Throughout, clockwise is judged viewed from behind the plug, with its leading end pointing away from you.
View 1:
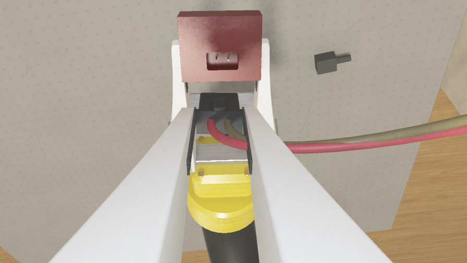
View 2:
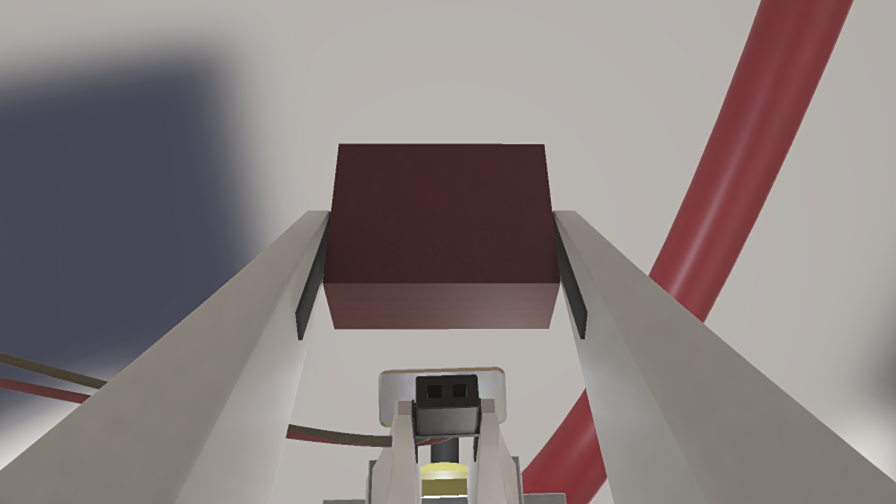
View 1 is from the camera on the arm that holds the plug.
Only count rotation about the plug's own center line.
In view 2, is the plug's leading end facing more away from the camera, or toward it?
Toward
